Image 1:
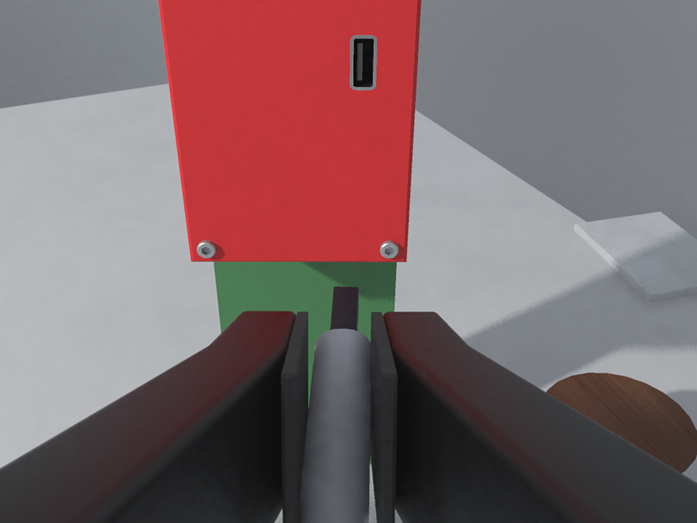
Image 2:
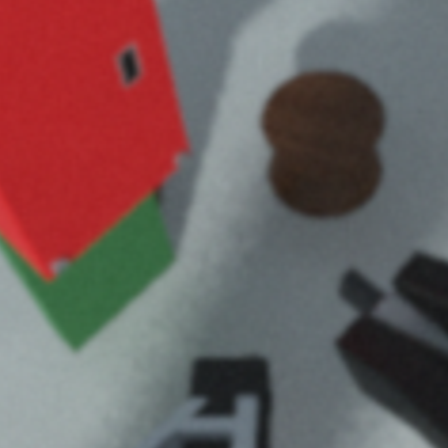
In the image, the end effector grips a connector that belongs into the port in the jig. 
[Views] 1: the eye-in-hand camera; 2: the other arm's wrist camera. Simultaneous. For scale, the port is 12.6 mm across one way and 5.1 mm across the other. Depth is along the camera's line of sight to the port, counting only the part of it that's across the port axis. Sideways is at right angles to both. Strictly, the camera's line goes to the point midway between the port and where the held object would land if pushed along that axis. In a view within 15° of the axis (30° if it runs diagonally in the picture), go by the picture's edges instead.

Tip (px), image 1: (346, 311)
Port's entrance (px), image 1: (363, 63)
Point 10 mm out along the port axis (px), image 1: (364, 76)
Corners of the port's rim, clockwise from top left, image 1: (353, 38), (373, 38), (372, 87), (353, 86)
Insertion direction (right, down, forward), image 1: [-0.01, -0.54, 0.84]
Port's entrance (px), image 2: (129, 65)
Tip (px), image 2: (344, 280)
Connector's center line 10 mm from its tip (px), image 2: (374, 305)
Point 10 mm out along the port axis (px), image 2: (153, 84)
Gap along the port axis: 80.9 mm
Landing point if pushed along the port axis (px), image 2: (129, 117)
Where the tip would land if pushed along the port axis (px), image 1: (344, 133)

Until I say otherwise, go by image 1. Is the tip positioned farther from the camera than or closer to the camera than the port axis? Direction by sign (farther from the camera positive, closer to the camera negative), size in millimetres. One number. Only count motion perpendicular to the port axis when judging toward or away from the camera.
19.0

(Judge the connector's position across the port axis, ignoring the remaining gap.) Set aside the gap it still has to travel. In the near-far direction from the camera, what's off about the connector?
It's too far from the camera.

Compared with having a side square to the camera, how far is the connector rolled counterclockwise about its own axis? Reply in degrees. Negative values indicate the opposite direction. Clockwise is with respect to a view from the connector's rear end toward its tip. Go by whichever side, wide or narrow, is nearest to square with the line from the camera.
2.1

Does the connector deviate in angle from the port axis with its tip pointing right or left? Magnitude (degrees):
2.6° right

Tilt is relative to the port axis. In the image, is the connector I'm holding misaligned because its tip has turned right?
Yes

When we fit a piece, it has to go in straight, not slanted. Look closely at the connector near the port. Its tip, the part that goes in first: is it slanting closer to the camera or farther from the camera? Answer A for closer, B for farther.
A

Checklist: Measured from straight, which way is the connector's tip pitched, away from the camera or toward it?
The tip is pitched 4.6° toward the camera.

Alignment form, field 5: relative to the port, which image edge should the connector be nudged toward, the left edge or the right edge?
Right edge

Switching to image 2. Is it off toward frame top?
No

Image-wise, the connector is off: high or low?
Low
